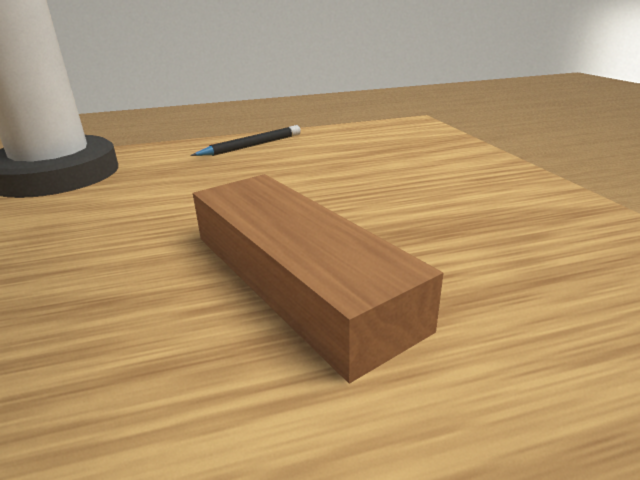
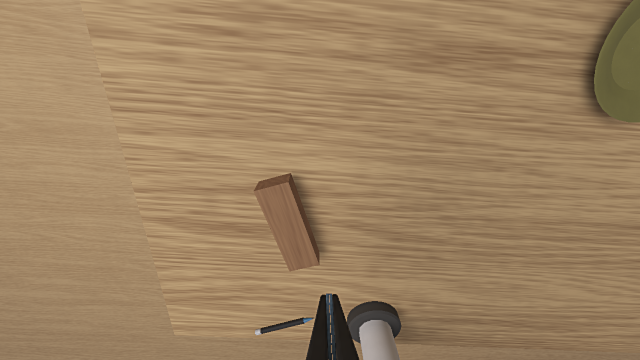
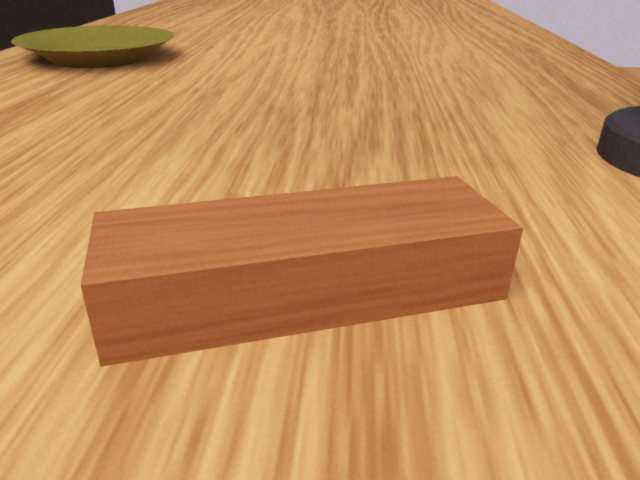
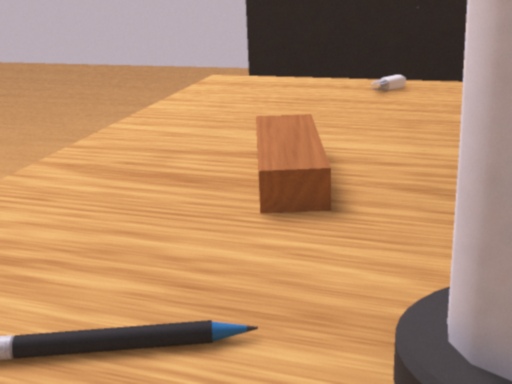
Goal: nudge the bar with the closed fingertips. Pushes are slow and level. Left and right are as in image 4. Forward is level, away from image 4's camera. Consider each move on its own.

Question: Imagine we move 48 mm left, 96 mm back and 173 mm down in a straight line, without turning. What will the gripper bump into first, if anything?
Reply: The bar

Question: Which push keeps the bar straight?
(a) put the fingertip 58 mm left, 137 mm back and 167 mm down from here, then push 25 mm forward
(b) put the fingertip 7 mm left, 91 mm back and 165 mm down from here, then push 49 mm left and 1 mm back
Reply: (a)

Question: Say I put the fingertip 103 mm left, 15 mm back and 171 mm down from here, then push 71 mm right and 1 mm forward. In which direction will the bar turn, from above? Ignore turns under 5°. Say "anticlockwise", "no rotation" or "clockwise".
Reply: clockwise

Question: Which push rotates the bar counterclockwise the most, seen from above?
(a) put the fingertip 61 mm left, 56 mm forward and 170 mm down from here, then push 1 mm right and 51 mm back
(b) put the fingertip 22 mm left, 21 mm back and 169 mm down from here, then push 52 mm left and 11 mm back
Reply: (b)

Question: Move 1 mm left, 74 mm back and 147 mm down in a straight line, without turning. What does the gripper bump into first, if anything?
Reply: Nothing

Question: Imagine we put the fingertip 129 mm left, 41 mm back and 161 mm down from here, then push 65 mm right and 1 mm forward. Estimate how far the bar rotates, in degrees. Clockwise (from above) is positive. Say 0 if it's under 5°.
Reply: 17
